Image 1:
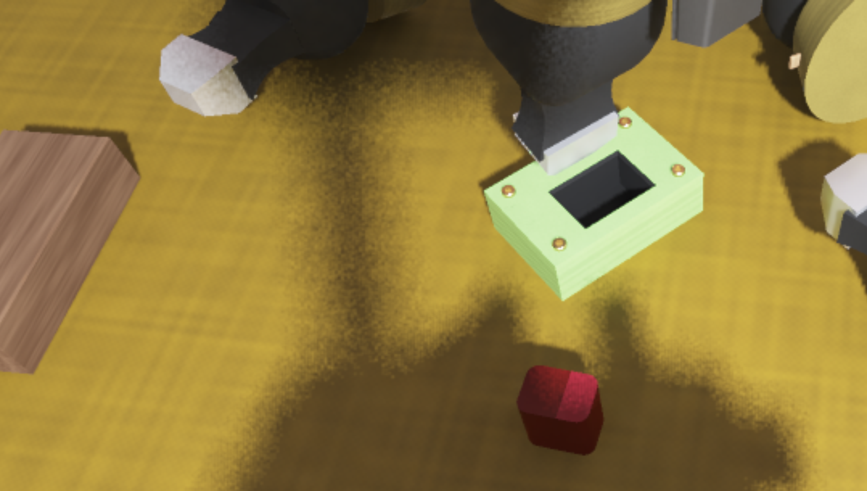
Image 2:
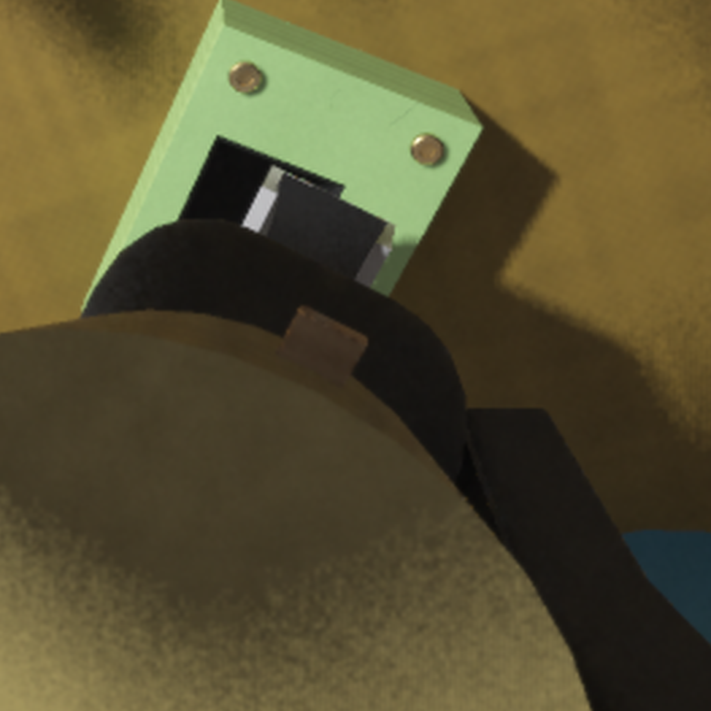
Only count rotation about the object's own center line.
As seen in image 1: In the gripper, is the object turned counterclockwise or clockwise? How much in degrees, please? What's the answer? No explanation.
21 degrees clockwise
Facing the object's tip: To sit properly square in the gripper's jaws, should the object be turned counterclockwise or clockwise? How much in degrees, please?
21 degrees clockwise
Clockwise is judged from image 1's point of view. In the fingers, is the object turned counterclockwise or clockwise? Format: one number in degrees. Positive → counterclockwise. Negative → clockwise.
-21
